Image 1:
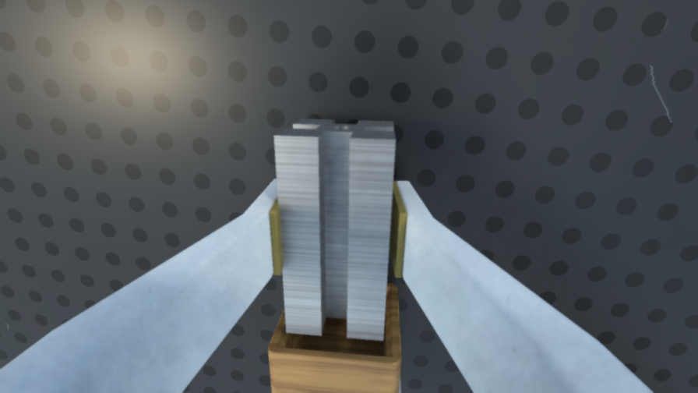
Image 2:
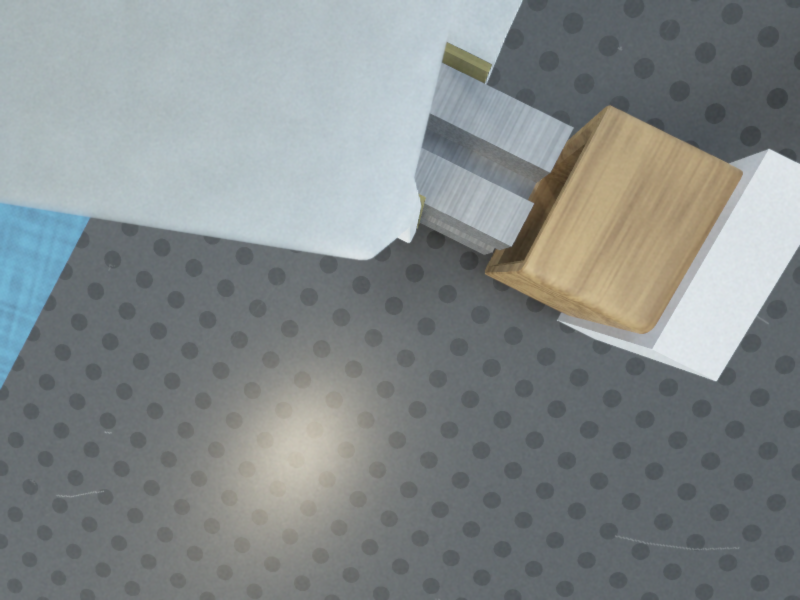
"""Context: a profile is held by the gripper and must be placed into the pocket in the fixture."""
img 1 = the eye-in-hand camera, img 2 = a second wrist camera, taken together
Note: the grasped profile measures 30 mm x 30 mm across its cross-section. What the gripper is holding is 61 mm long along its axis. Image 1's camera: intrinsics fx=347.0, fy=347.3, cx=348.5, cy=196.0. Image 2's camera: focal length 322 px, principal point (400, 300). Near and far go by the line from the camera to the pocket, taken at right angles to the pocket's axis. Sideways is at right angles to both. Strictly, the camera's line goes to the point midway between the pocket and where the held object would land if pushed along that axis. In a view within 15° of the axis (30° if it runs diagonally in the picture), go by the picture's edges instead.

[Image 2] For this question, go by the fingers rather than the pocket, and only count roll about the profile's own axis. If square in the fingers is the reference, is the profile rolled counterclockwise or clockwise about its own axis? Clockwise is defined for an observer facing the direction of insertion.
clockwise
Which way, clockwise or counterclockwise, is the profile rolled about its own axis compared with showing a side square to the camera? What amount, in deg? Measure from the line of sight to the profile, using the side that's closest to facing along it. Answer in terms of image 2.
counterclockwise, 19°
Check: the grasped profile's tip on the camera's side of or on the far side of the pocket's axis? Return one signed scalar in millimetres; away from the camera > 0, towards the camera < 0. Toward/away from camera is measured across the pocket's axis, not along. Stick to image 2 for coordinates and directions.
0
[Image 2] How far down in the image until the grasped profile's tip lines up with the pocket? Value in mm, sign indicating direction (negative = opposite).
0
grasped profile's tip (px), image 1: (340, 305)
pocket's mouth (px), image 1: (340, 313)
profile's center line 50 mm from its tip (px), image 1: (341, 165)
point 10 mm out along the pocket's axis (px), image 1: (340, 289)
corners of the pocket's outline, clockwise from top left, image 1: (305, 283), (386, 289), (386, 351), (284, 342)
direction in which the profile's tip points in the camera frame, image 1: [-0.01, 0.94, 0.35]
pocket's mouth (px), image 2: (532, 207)
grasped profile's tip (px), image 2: (520, 202)
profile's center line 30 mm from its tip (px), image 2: (424, 155)
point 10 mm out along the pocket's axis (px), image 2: (500, 191)
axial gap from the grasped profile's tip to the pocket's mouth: 3 mm
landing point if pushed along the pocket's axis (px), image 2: (532, 208)
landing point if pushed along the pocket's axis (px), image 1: (340, 313)
